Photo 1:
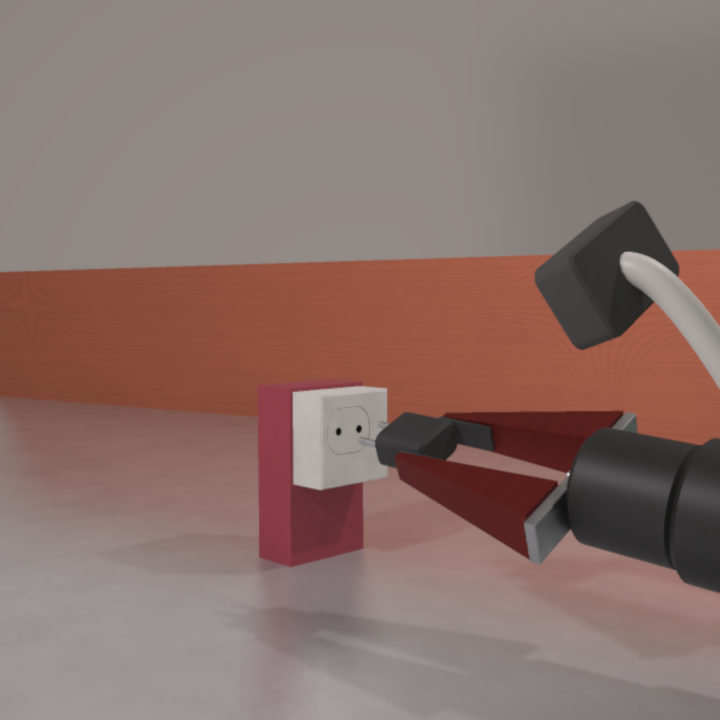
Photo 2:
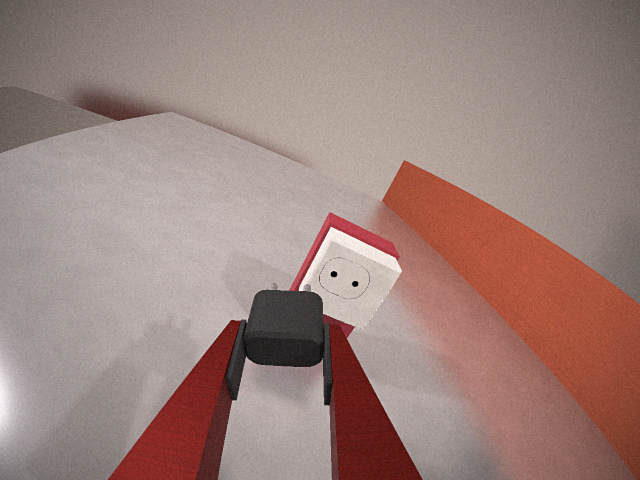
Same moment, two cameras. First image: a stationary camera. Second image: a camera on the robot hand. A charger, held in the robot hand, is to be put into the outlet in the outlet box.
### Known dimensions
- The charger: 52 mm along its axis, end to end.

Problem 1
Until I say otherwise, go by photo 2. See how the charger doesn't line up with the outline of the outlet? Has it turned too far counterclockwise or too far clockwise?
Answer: counterclockwise

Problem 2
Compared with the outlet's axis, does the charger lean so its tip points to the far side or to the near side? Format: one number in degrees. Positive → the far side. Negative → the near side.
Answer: -7

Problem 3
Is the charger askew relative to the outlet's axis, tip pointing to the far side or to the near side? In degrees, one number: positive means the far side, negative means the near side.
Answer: -7

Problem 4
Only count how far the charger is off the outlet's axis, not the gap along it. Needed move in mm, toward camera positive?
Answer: -25.4 mm

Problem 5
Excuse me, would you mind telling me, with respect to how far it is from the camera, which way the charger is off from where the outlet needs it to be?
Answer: Too near the camera

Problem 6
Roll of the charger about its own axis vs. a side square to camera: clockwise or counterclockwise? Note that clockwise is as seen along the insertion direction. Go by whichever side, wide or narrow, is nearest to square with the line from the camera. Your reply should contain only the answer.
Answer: counterclockwise

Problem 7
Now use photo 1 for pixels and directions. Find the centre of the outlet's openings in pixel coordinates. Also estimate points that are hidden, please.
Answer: (348, 430)

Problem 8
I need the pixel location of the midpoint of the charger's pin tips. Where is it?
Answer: (370, 432)

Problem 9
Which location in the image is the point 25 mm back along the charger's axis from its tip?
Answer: (402, 439)

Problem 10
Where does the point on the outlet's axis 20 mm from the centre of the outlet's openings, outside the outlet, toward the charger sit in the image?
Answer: (369, 433)

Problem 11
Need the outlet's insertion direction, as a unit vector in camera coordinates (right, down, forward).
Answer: [-0.70, -0.04, 0.72]

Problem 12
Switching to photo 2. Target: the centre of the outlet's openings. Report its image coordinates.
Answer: (344, 279)

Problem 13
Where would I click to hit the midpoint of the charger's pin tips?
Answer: (290, 286)

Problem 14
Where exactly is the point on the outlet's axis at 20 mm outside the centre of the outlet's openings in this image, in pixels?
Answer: (345, 291)

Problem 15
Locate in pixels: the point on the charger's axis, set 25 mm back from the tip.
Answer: (287, 314)

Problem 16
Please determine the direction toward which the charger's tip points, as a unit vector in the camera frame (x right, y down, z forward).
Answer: [-0.01, -0.45, 0.89]

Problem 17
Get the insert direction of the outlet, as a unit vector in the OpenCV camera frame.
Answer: [0.03, -0.33, 0.94]

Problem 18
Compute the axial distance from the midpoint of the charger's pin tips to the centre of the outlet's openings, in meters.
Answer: 0.0635

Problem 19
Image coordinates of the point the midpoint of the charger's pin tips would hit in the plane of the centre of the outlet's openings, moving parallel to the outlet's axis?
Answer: (300, 246)

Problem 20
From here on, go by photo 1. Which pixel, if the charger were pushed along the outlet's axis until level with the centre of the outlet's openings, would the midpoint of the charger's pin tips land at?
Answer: (300, 422)
